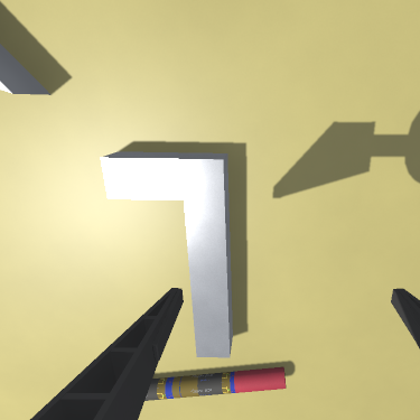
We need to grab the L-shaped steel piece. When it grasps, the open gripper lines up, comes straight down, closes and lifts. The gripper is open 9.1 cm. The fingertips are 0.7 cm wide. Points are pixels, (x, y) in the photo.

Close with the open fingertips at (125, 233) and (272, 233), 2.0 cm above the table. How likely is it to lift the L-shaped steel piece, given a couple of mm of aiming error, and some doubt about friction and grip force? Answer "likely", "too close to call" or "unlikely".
too close to call
